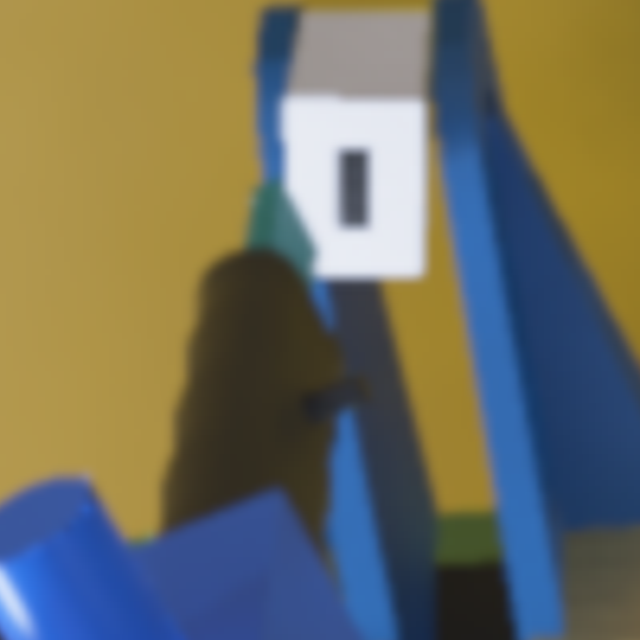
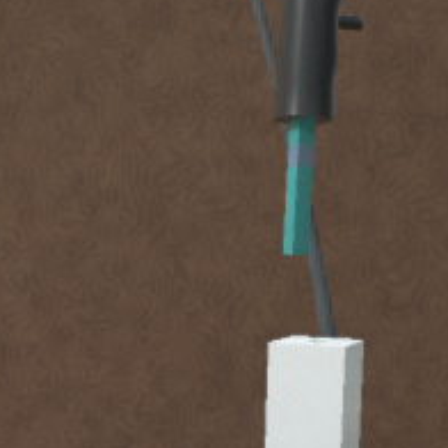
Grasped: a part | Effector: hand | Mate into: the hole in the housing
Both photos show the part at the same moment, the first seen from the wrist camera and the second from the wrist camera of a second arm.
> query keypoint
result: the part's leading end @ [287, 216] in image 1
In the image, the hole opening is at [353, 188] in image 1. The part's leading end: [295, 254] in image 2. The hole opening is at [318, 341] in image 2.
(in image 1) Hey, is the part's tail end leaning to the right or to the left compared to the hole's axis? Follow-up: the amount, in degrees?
1° right
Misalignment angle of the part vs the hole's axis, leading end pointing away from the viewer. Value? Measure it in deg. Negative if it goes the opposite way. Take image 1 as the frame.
-1
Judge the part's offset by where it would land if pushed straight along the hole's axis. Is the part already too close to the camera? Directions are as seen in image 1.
Yes
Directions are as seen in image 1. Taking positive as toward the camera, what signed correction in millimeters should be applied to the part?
-1.6 mm
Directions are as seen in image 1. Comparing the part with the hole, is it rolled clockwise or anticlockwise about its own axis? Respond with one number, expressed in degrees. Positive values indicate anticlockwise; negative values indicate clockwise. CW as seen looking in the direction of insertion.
25
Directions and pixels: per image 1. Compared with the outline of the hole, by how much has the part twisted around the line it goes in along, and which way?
Anticlockwise, 25°.
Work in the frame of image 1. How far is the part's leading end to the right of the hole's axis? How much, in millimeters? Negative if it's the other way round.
-3.8
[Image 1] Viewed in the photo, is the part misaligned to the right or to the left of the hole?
Left
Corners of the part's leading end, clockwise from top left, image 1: [253, 185], [281, 173], [320, 247], [292, 258]
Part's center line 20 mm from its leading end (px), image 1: [265, 368]
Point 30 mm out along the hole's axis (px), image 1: [326, 402]
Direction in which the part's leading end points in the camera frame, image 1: [-0.01, -0.48, 0.88]
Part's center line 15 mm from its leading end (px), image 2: [302, 123]
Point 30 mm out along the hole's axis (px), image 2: [330, 74]
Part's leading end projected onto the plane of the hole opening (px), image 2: [292, 338]
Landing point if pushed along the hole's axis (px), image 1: [297, 156]
